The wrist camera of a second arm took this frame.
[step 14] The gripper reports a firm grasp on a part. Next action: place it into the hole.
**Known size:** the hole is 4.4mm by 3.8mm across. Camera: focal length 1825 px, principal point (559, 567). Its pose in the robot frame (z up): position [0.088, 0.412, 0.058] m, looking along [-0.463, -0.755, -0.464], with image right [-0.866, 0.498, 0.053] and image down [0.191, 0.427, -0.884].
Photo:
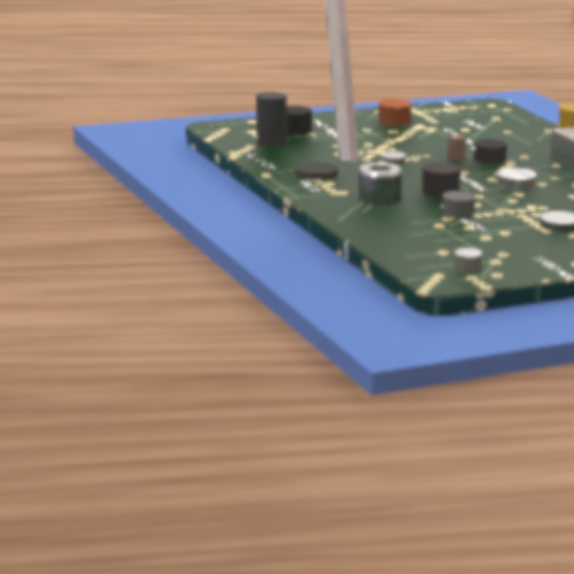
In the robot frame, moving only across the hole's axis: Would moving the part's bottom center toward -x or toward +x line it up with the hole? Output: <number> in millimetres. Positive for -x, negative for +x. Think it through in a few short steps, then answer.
Move to the right ≈ 5.3 mm, along [-0.91, 0.42, 0.00]
Move away from the viewer ≈ -2.0 mm, along [-0.42, -0.91, 0.00]
x: 5.3 × -0.91 + -2.0 × -0.42 = -4.0 mm
So: 4.0
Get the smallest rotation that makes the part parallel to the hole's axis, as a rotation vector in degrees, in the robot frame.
[-11, -1, 0]
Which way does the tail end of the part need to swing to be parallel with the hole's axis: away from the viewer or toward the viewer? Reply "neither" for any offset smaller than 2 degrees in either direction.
Toward
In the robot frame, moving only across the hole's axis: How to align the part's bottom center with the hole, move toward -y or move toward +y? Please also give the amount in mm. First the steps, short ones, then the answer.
Move to the right ≈ 5.3 mm, along [-0.91, 0.42, 0.00]
Move away from the viewer ≈ -2.0 mm, along [-0.42, -0.91, 0.00]
y: 5.3 × 0.42 + -2.0 × -0.91 = 4.0 mm
So: 4.0 mm +y
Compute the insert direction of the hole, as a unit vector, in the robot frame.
[0.00, 0.00, -1.00]
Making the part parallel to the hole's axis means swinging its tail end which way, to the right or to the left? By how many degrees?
5 degrees right
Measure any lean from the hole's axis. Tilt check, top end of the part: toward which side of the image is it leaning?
Left
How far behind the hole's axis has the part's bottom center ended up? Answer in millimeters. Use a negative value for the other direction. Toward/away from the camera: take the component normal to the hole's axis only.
2.0
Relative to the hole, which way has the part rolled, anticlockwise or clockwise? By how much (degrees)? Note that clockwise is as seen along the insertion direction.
Unclear from this view: probably between 29 degrees clockwise and 14 degrees anticlockwise. I'd look again from closer, or from another side.
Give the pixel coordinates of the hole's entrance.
(380, 168)
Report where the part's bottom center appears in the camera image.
(348, 161)
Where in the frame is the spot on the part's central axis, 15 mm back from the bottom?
(340, 71)
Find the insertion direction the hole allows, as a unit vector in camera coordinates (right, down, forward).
[-0.05, 0.88, 0.46]
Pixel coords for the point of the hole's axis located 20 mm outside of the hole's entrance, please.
(381, 49)
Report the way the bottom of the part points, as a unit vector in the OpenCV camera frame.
[0.05, 0.95, 0.32]
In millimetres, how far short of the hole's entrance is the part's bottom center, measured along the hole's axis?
0.4 mm
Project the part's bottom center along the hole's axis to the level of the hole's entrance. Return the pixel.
(348, 164)
